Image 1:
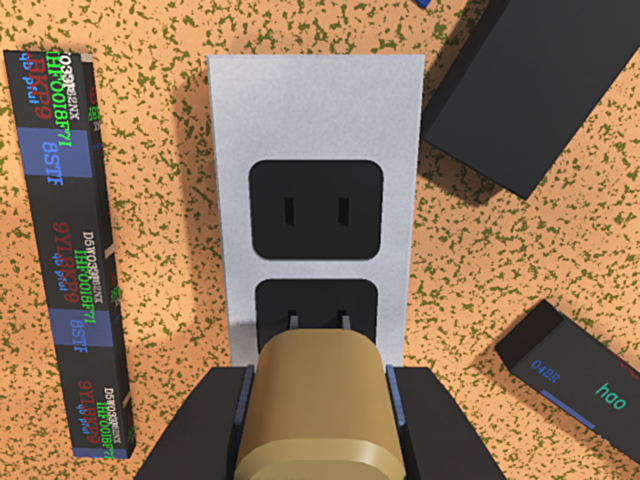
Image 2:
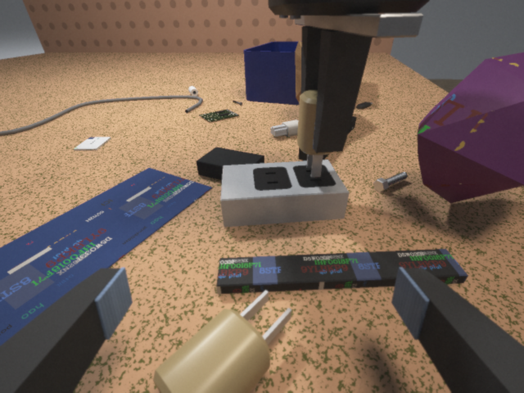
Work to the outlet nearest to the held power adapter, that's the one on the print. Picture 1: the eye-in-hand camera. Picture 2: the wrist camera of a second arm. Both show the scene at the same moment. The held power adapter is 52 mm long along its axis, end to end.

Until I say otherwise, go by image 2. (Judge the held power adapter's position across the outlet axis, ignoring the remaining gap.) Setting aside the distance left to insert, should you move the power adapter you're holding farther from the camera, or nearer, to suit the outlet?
Nearer
